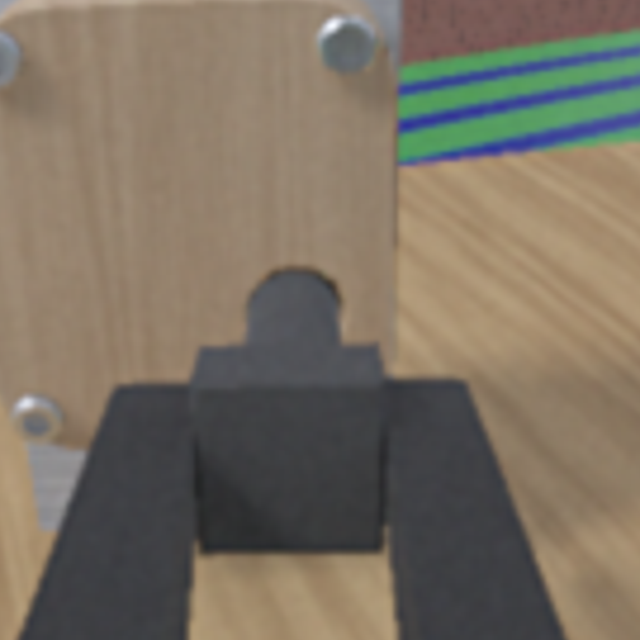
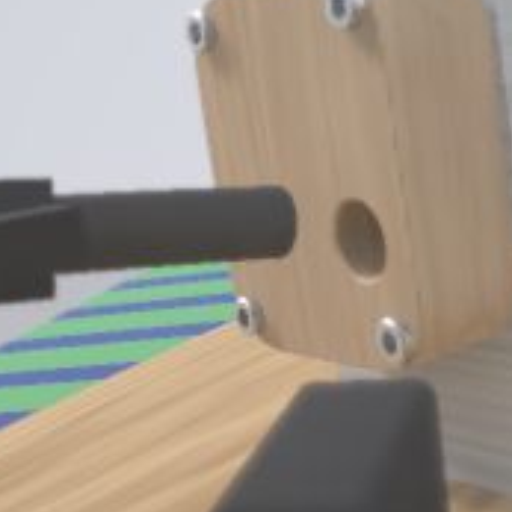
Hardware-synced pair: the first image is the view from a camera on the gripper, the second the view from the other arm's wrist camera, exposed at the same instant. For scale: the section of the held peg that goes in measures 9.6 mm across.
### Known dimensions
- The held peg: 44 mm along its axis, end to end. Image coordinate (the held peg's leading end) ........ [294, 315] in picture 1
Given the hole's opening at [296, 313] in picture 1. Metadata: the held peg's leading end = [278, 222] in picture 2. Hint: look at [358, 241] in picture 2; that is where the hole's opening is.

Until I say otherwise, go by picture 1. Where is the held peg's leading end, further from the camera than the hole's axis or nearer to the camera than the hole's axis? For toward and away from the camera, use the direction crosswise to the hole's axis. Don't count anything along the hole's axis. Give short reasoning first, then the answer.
Picture 1: tip at [294, 315], hole at [296, 313]
Picture 2: tip at [278, 222], hole at [358, 241]
Let g be the gap along the axis, d the offset away from picture 1's camera, and s the offset to the right in picture 1
s ≈ -0.3 mm
In picture 1 it looks 0.2 mm out along the axis: 0.43 g + 0.9 d = 0.2
In picture 2 it looks 9.5 mm out along the axis: 0.83 g + 0.12 d - 0.55 s = 9.5
Solving: g = 12.0 mm, d = -5.5 mm
Answer: Nearer

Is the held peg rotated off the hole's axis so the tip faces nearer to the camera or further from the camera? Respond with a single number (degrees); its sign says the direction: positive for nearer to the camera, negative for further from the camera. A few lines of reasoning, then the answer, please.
If it were straight, the held peg would be seen about 26° from end-on
It's seen about 15° from end-on
Its rear end leans 26 - 15 = 11° nearer to the camera, so its tip points further from the camera
Answer: -11
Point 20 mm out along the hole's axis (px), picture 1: [298, 397]
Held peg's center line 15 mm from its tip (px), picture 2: [176, 227]
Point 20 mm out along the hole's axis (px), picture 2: [235, 278]
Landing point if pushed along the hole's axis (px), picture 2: [351, 202]
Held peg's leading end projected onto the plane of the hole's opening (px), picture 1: [293, 270]

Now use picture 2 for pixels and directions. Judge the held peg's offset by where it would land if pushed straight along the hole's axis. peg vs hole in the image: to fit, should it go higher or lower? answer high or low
low
